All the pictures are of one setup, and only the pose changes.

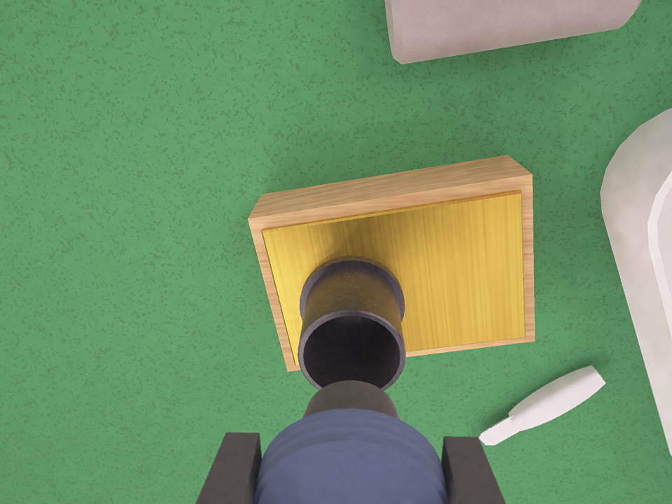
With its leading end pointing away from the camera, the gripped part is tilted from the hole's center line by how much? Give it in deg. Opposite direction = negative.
0
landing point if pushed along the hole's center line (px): (351, 357)

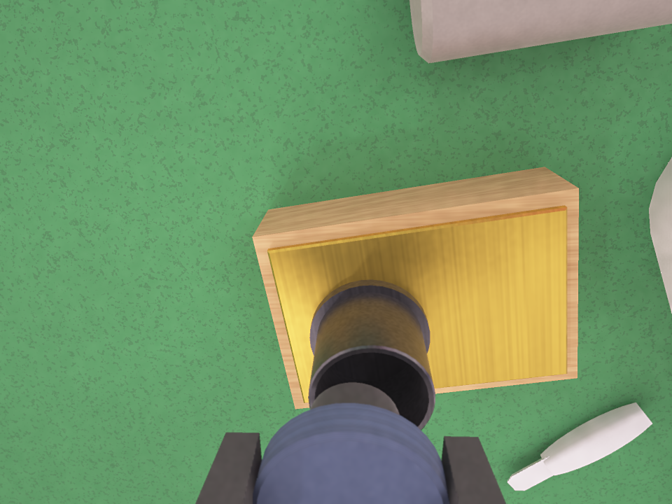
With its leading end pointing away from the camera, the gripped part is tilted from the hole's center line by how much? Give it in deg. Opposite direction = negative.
2
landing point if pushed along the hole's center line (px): (354, 413)
